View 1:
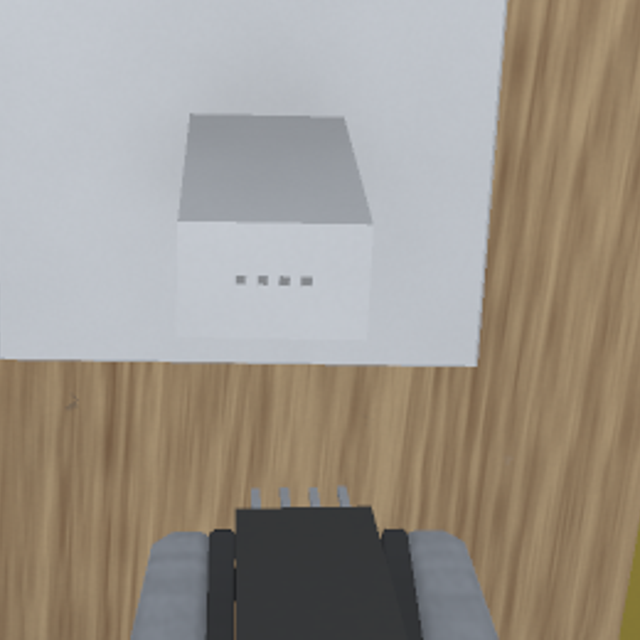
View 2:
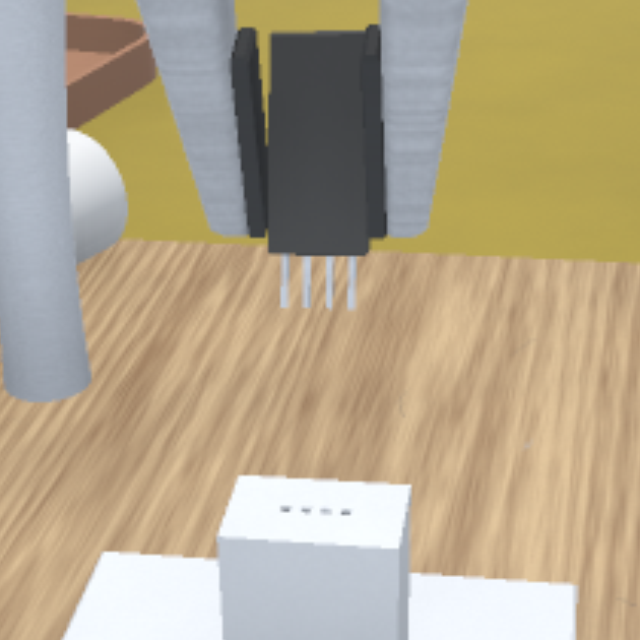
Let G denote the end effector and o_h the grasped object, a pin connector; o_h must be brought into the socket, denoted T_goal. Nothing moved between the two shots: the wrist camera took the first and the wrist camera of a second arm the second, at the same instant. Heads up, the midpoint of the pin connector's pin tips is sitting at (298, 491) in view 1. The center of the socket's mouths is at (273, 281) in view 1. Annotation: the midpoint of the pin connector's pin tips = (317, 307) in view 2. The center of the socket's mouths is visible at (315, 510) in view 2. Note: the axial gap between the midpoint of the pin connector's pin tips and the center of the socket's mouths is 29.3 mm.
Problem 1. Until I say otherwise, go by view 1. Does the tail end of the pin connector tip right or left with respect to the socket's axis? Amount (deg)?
1° right

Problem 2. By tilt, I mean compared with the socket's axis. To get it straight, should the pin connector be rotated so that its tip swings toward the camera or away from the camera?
Toward the camera

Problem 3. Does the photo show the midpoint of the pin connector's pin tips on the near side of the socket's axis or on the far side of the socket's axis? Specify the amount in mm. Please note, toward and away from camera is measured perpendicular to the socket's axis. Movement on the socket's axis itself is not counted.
3 mm to the far side
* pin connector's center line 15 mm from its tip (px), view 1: (311, 590)
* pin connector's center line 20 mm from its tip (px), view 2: (321, 127)
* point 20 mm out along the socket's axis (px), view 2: (312, 368)
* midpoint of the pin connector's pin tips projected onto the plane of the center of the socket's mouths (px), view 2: (322, 523)
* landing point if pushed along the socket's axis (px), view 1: (283, 304)
